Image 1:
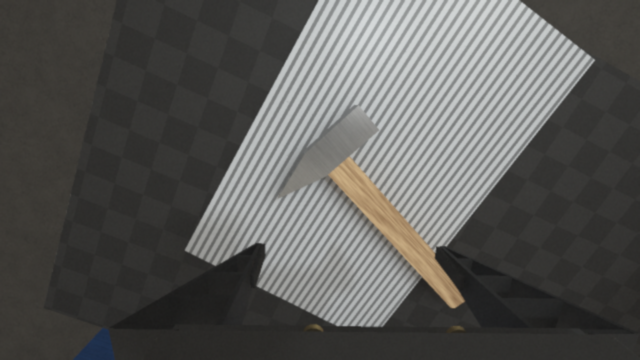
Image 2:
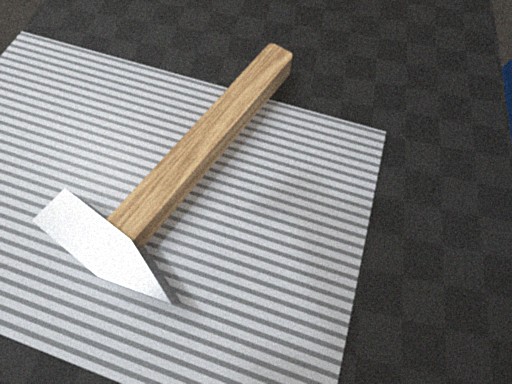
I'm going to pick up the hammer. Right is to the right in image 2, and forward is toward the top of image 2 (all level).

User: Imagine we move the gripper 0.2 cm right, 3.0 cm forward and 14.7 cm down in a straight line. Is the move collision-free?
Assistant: Yes
